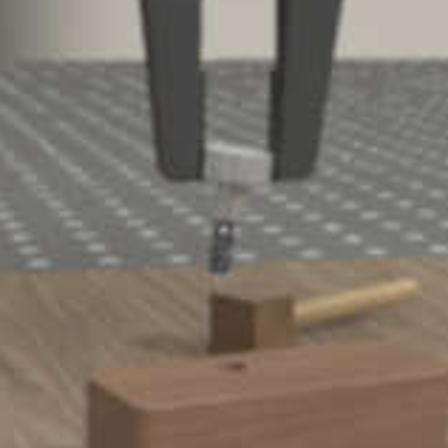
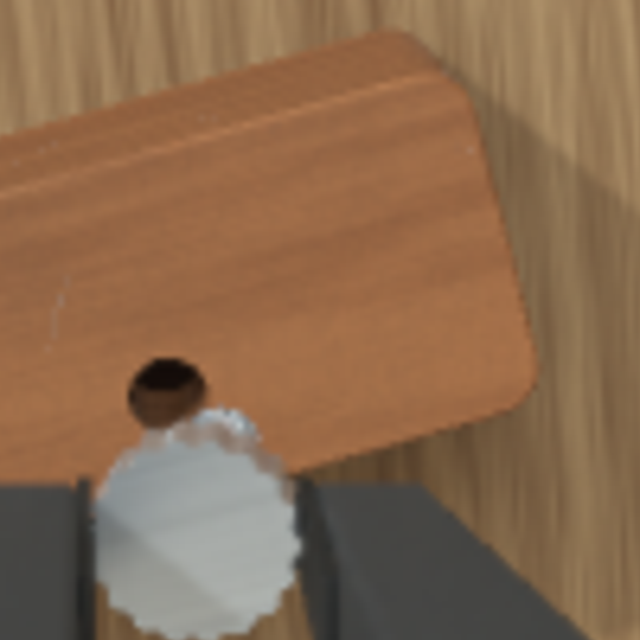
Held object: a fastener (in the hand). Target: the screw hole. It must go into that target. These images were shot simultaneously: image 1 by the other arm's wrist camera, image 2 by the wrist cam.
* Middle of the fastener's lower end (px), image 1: (218, 274)
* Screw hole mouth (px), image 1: (231, 366)
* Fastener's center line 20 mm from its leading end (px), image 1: (237, 157)
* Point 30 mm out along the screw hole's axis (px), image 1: (235, 195)
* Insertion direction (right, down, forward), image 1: [-0.01, 0.95, 0.32]
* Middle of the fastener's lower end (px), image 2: (222, 443)
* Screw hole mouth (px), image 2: (168, 396)
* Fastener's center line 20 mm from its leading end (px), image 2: (194, 537)
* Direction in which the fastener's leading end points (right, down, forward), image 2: [0.13, -0.18, 0.98]
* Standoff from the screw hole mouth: 17 mm
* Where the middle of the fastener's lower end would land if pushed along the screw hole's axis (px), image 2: (209, 376)
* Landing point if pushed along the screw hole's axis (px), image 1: (216, 369)
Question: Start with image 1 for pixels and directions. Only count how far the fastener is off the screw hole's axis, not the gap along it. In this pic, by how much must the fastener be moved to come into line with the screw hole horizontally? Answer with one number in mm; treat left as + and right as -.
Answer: -2 mm
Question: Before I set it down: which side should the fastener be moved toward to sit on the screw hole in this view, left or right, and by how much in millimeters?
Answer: Right, 2 millimeters
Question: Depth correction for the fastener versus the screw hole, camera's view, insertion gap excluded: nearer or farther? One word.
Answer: farther
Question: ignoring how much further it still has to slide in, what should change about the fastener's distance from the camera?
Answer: make it farther
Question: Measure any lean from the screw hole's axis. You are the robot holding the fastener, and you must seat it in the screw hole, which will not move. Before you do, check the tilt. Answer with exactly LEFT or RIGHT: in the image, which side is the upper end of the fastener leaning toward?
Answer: RIGHT
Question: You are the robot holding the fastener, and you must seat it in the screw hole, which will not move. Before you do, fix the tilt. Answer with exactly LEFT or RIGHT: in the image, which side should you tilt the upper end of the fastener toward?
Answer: LEFT
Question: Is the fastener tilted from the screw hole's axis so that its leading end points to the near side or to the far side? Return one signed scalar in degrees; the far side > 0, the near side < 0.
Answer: -1
